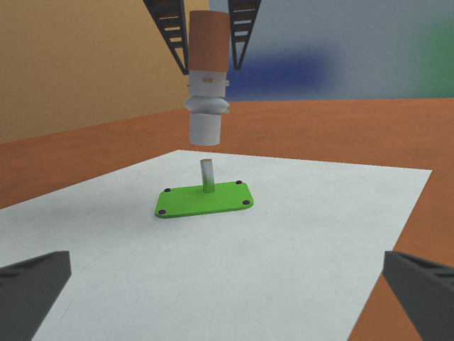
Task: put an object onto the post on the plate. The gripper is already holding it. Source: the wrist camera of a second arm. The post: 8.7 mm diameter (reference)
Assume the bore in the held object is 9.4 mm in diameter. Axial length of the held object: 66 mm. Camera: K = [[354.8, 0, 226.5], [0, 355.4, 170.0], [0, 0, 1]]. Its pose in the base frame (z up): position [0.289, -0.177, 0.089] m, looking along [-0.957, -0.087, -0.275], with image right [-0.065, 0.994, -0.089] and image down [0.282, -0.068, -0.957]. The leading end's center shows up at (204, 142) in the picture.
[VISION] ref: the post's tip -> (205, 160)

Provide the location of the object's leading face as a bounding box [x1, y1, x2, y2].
[189, 139, 219, 145]
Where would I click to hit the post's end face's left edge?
(200, 160)
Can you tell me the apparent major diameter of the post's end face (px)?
12 px
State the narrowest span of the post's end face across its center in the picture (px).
3 px
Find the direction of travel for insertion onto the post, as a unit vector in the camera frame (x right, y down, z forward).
[0.09, 0.96, 0.28]
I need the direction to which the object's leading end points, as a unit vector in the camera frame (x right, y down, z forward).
[-0.06, 0.96, 0.28]
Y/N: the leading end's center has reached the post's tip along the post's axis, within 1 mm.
No
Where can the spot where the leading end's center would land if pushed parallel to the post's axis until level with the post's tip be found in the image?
(208, 183)
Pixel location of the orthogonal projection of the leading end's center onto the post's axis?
(202, 127)
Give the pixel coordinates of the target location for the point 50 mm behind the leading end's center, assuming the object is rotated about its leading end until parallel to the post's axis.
(194, 47)
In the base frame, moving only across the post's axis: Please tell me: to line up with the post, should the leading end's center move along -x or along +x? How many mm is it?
Can't tell exactly from this view: somewhere between 59.0 mm -x and 48.0 mm -x. A closer look or another angle would help.
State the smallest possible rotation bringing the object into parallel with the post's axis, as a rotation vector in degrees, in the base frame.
[9, 0, 0]
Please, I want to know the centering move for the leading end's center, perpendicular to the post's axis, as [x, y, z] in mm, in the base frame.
[-55.2, -8.5, 0.0]
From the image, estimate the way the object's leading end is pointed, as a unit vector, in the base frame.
[0.01, -0.15, -0.99]
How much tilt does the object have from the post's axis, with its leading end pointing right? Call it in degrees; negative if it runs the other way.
-8.8
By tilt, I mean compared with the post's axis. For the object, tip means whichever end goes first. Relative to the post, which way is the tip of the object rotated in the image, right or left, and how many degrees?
Left, 8.8 degrees
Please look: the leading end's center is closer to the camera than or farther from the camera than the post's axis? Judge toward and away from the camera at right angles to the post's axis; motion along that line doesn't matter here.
Closer
